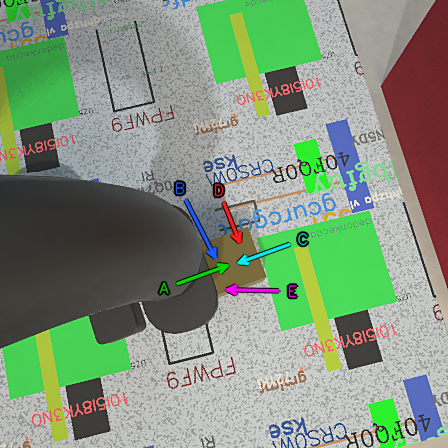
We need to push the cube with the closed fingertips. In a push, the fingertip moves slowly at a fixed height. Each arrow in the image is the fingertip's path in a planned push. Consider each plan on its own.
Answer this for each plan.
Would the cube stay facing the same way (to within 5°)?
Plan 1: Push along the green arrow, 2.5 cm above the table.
Yes
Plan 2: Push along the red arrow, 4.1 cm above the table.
No
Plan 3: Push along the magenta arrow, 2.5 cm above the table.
No
